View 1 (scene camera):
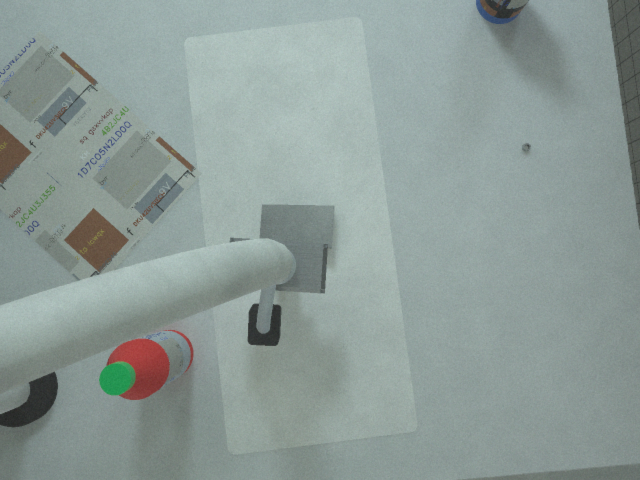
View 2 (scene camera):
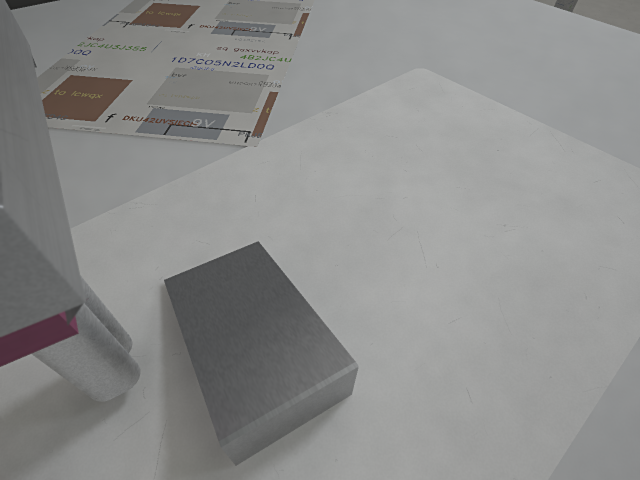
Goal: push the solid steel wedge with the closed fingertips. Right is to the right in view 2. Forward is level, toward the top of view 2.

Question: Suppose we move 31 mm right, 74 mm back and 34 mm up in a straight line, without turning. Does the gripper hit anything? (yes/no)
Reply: no
